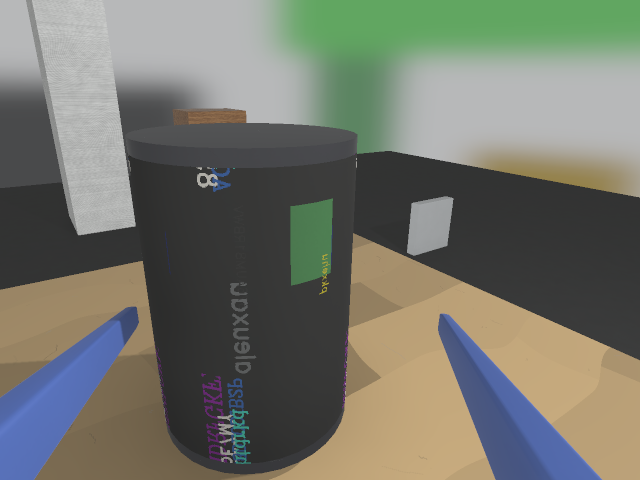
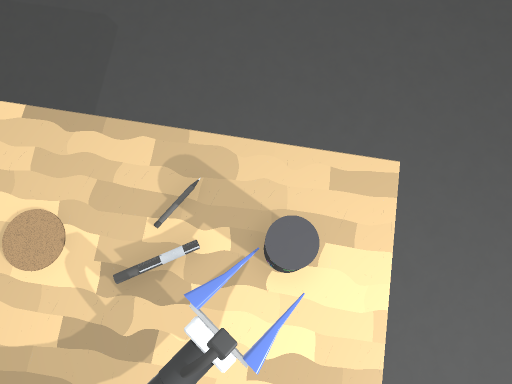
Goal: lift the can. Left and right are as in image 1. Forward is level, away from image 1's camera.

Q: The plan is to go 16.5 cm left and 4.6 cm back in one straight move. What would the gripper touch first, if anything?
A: Nothing
